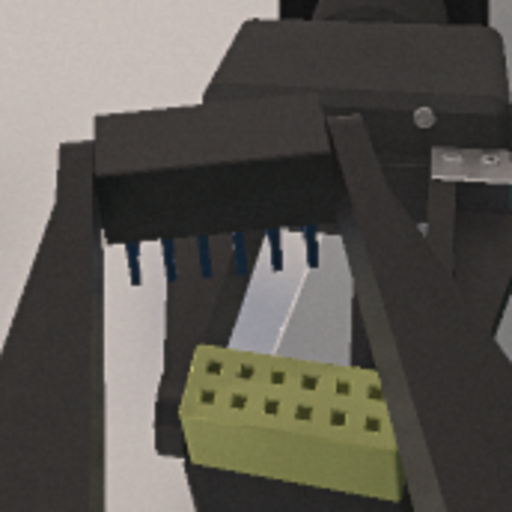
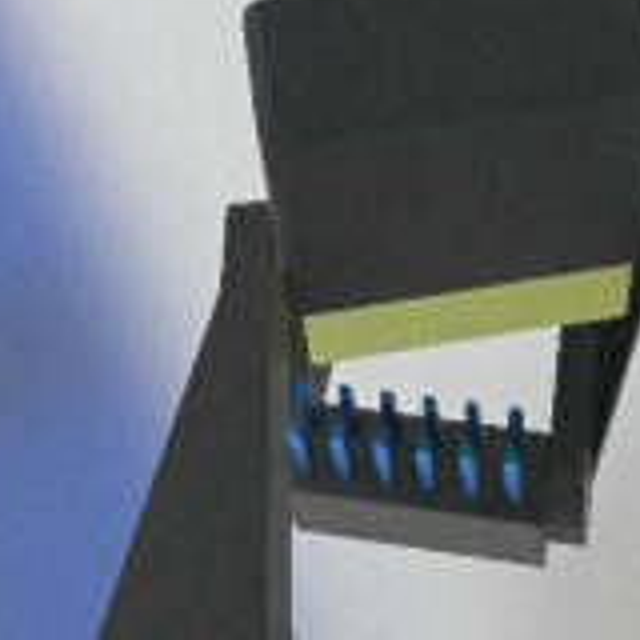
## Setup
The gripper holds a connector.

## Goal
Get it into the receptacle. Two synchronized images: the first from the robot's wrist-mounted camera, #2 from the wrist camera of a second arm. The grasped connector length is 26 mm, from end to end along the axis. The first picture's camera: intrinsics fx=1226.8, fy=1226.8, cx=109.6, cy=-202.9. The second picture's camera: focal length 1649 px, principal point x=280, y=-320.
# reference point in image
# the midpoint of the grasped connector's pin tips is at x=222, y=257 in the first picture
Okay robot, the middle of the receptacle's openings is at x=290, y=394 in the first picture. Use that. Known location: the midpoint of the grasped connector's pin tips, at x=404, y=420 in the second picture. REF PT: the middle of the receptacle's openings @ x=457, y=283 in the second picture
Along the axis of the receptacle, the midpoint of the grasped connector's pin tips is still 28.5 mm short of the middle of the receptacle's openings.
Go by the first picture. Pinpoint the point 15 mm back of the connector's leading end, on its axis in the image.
x=214, y=186

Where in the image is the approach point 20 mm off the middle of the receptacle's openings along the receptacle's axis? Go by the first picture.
x=275, y=309

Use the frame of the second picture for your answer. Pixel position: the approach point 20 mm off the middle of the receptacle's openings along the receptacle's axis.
x=460, y=367

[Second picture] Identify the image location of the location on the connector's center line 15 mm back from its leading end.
x=416, y=471

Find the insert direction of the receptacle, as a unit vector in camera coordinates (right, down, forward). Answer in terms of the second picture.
[-0.09, -0.73, -0.68]

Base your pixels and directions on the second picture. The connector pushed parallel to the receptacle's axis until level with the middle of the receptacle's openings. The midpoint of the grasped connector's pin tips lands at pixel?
x=395, y=306

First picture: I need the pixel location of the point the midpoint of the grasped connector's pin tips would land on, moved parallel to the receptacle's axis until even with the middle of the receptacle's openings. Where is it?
x=248, y=379

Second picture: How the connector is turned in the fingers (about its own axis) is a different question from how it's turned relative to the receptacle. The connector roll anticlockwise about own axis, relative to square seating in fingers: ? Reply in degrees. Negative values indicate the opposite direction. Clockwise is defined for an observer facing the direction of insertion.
0

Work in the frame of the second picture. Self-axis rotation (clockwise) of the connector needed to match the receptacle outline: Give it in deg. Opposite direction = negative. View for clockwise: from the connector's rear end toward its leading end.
18

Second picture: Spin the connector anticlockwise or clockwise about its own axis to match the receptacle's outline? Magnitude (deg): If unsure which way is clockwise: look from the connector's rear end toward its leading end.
18 deg clockwise

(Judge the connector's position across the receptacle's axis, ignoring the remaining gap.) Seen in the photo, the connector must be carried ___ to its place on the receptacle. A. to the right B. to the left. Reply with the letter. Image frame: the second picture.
A

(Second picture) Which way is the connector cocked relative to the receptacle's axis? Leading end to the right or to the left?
left

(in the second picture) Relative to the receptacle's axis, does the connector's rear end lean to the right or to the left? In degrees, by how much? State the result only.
4 deg right

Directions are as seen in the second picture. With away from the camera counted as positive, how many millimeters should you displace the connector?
2.3 mm

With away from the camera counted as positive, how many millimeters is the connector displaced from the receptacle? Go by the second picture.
-2.3 mm

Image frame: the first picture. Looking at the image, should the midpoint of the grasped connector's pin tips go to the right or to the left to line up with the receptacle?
right

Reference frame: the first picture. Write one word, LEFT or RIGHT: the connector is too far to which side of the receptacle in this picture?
LEFT
